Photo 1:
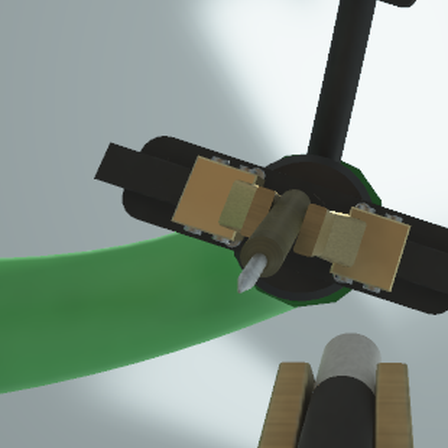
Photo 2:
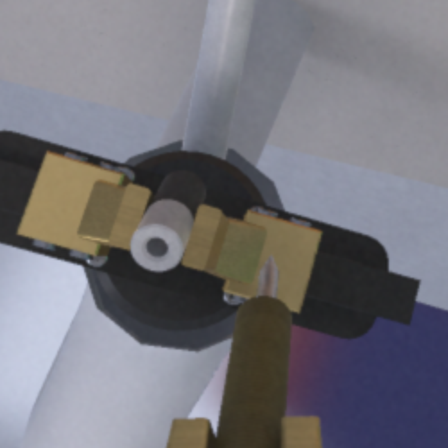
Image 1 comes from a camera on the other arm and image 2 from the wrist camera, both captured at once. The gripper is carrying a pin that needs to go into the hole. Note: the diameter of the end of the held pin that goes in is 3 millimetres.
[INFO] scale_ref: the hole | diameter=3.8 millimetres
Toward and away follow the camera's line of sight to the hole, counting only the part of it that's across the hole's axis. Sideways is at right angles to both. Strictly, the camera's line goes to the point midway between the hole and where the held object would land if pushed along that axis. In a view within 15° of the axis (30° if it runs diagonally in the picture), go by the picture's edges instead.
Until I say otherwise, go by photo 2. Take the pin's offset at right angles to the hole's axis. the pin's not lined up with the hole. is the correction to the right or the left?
to the left

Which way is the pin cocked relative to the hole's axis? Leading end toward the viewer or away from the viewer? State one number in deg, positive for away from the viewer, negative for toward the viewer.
-5.1

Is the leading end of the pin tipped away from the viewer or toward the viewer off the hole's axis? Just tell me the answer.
Toward

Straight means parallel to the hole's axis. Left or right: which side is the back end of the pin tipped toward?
Right

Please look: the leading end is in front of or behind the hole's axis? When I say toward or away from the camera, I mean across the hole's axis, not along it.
In front

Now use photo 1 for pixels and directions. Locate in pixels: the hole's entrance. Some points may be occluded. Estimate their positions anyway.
[352, 358]

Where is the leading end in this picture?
[239, 292]

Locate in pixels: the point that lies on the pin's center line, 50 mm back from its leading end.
[295, 204]

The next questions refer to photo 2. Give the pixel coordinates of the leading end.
[271, 256]

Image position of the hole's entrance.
[156, 249]

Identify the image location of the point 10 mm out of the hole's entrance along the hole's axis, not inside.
[141, 280]

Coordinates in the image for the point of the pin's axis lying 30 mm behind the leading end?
[254, 397]

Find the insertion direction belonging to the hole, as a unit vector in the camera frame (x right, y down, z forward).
[0.01, -0.33, 0.95]

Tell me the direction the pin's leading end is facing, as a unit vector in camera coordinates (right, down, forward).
[0.00, -0.42, 0.91]

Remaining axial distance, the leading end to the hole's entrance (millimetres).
5.5 mm

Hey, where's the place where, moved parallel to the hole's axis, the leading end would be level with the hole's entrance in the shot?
[273, 240]

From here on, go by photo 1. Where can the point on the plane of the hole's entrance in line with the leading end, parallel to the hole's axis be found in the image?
[228, 310]
